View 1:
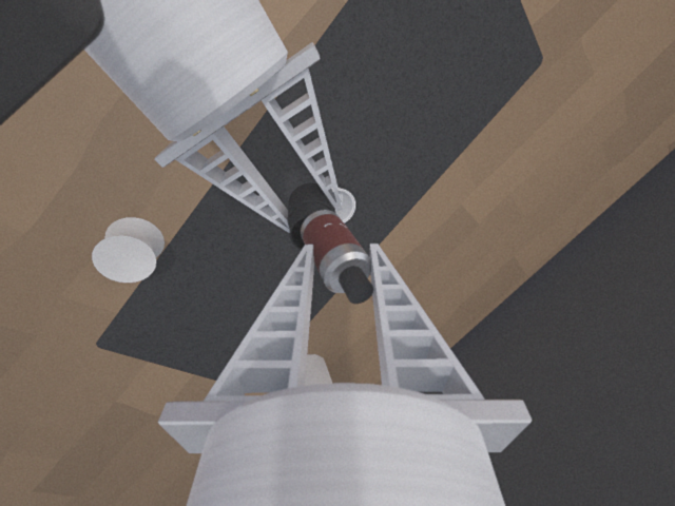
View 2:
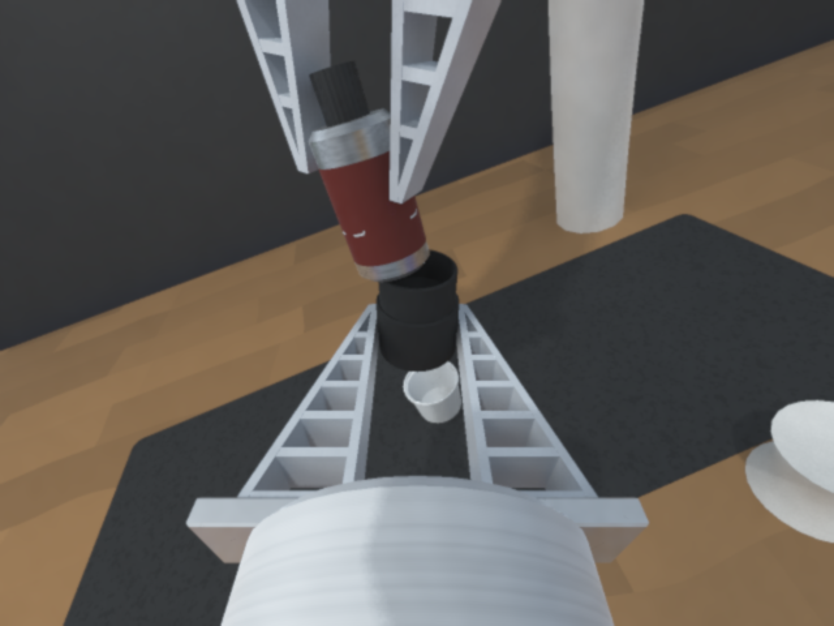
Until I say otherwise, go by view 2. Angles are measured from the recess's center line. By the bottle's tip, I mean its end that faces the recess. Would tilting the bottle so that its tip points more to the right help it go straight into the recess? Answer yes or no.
no
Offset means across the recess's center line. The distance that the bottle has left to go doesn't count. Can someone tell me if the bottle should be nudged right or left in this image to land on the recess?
It should be nudged right.
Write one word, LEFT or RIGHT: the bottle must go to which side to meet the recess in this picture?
RIGHT
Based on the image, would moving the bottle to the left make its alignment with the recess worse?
Yes
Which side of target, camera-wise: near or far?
Near.
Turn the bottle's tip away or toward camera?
away
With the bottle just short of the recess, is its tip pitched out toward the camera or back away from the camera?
Out toward the camera
